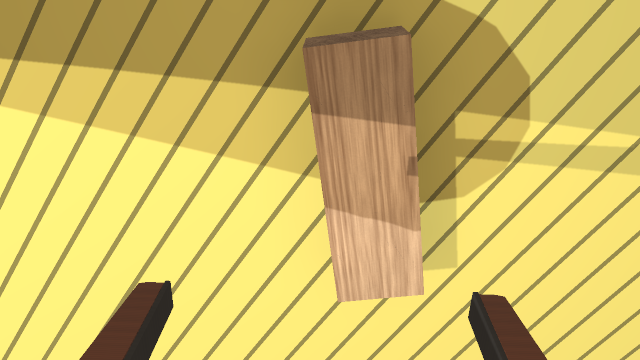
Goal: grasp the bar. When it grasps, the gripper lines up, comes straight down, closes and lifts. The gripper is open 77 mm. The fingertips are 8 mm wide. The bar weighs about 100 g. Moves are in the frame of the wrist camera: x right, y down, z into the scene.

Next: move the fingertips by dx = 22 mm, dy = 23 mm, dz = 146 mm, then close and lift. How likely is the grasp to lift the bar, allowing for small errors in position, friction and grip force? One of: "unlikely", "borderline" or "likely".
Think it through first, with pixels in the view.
Open fingertips: (290, 272) and (428, 277)
Their height above the table: 8 mm
Way in: clear.
The fingers overlap it by 22 mm from their tips.
They meet a corner or a slope.
That's too steep for friction to hold.
Answer: unlikely

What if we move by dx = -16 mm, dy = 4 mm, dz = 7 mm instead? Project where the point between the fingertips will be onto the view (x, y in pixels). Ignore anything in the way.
(262, 307)

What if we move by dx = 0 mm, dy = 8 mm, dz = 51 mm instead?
(320, 287)

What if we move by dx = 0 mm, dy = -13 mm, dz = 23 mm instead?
(320, 237)

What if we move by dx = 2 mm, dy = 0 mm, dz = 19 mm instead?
(328, 283)

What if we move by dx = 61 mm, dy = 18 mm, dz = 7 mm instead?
(544, 356)

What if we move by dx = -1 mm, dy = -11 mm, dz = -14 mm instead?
(317, 264)

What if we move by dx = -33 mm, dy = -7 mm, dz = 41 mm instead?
(224, 250)
